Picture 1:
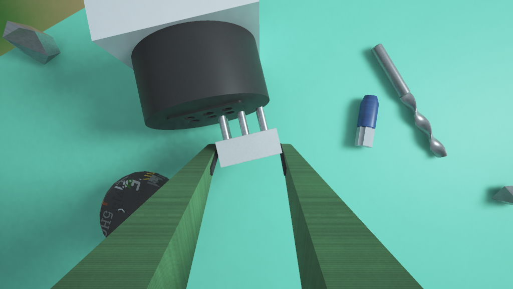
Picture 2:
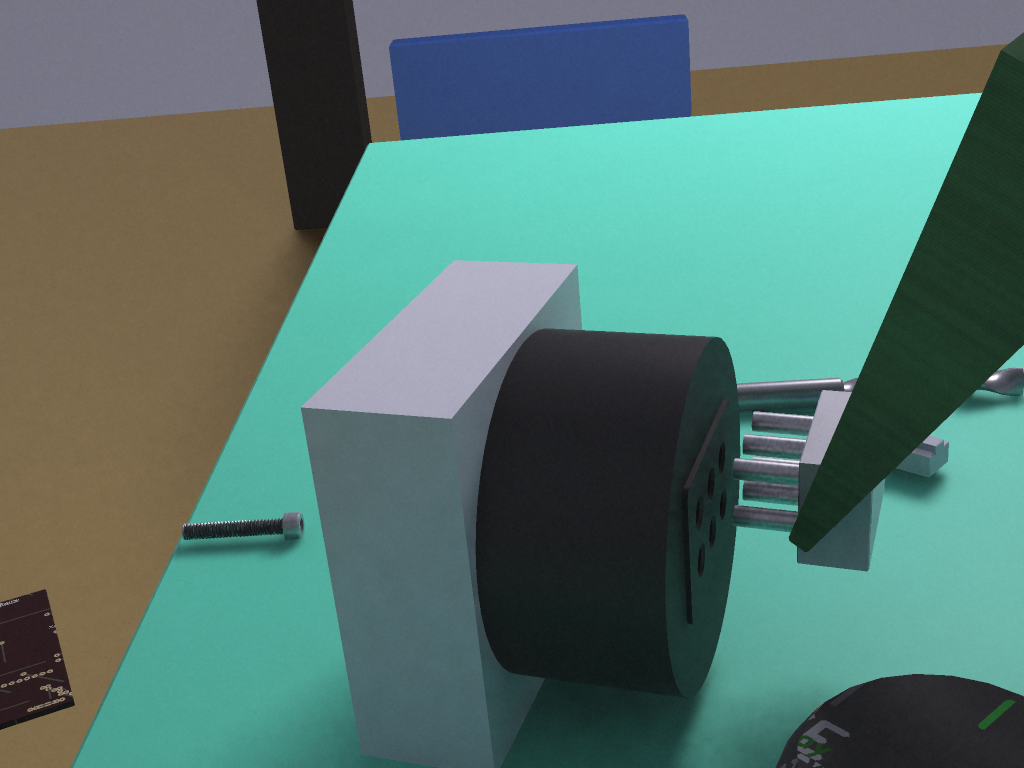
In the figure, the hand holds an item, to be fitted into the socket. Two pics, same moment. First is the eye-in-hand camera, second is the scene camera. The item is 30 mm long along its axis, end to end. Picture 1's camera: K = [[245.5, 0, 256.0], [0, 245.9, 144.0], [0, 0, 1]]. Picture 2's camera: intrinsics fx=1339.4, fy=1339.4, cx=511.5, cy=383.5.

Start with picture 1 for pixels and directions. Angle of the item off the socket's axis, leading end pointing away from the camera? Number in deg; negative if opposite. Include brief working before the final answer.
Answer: If it were straight, the item would be seen about 79° from end-on
It's seen about 80° from end-on
Its tail end leans 80 - 79 = 1° away from the camera, so its leading end points towards the camera
So: -1
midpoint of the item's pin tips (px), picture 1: (241, 113)
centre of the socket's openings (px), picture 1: (209, 115)
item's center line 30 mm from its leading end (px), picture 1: (251, 159)
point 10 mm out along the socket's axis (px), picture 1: (213, 130)
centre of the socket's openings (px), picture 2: (712, 507)
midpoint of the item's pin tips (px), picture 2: (744, 467)
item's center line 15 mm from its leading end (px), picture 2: (810, 473)
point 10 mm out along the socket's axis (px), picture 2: (757, 511)
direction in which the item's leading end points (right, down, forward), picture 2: [-0.94, -0.08, 0.33]
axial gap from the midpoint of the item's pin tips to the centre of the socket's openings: 3.5 mm
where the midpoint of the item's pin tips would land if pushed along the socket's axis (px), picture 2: (729, 465)
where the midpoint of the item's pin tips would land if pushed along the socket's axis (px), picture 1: (240, 108)

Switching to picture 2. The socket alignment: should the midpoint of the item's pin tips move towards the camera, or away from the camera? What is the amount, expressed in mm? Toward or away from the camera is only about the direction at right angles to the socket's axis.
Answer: towards, 17.3 mm

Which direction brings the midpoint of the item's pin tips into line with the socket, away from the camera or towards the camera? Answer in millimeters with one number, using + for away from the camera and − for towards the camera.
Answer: -17.3
